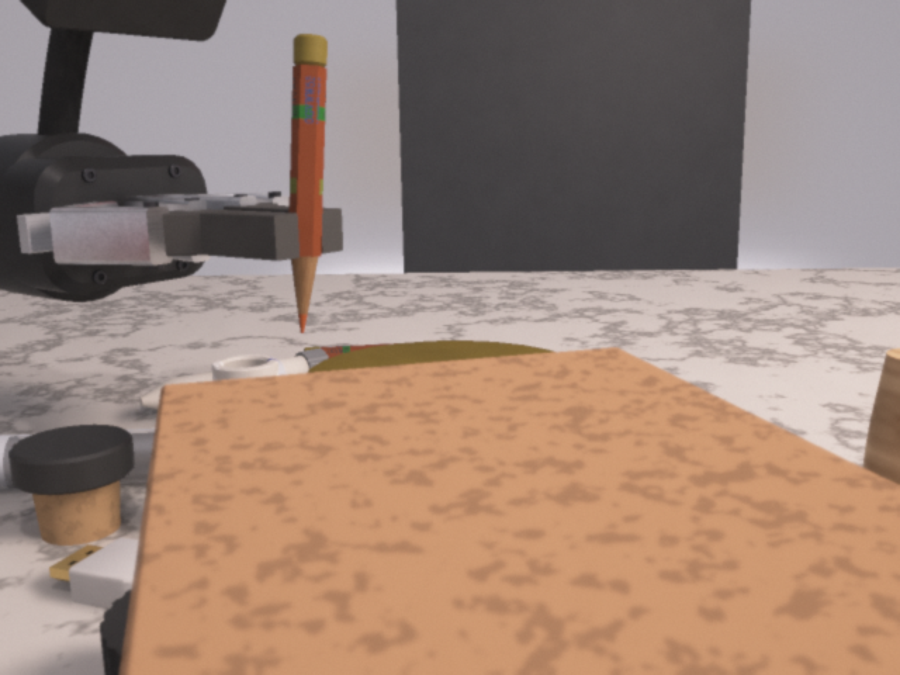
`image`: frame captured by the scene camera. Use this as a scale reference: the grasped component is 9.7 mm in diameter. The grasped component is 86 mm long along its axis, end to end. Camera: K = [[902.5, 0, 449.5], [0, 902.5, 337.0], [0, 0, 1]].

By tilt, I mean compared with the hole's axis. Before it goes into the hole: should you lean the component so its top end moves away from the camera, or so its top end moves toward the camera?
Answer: toward
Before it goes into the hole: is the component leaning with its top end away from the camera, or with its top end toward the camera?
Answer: away
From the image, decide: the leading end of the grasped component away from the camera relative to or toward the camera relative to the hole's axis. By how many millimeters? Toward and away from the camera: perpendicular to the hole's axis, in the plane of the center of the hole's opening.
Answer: 19 mm away
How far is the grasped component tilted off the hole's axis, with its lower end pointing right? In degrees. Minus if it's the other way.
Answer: -5
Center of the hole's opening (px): (244, 361)
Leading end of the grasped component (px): (302, 332)
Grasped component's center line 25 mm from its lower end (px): (304, 249)
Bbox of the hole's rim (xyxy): [222, 356, 267, 367]
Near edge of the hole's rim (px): (244, 367)
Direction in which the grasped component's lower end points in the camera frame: [-0.05, 0.99, 0.14]
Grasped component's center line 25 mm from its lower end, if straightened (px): (297, 249)
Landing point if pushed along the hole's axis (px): (302, 343)
